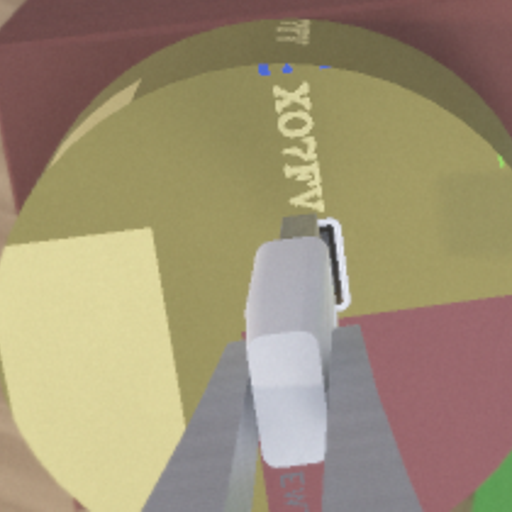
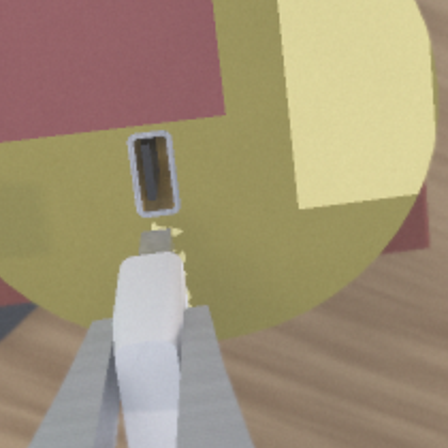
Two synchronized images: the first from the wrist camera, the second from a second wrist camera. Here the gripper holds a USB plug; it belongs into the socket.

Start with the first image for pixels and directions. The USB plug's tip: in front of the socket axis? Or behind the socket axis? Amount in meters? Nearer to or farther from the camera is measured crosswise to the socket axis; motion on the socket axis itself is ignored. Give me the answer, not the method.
0.0085 m in front

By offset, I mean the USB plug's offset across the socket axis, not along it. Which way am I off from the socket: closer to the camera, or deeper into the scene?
Closer to the camera.

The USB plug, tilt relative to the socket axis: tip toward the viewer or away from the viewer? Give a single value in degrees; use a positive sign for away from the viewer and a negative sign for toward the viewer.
0

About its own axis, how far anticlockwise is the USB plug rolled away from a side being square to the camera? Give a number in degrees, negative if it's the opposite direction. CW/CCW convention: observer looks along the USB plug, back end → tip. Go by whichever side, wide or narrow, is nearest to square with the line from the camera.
12

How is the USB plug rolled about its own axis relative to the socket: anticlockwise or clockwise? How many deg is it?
0°
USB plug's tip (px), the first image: (305, 256)
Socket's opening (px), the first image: (320, 266)
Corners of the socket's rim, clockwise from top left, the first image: (296, 228), (333, 223), (343, 304), (308, 308)
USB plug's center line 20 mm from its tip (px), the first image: (296, 343)
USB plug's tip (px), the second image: (160, 265)
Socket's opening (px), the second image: (154, 174)
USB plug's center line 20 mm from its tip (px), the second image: (155, 346)
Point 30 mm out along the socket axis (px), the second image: (143, 274)
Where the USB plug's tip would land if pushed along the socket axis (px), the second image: (164, 223)
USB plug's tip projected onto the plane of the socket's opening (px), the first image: (309, 210)
